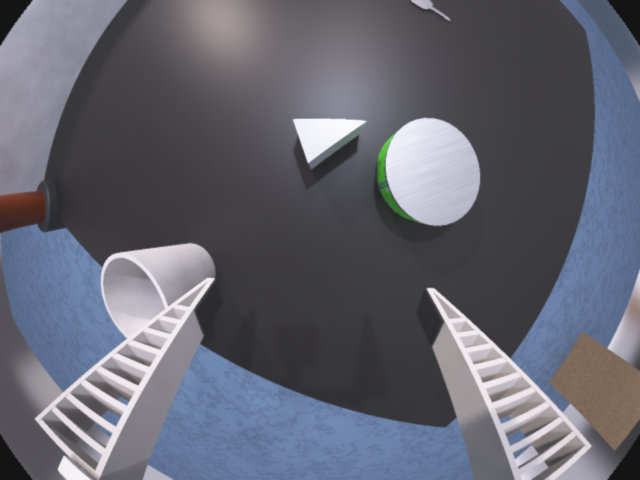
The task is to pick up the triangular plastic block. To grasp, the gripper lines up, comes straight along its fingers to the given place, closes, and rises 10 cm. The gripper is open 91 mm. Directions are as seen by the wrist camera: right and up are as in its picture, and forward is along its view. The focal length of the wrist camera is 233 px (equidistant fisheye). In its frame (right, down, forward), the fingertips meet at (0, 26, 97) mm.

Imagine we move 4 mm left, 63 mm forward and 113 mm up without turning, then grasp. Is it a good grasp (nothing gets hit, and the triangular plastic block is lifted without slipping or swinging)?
Yes.

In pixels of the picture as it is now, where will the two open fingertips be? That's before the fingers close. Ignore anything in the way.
(255, 124) and (373, 127)
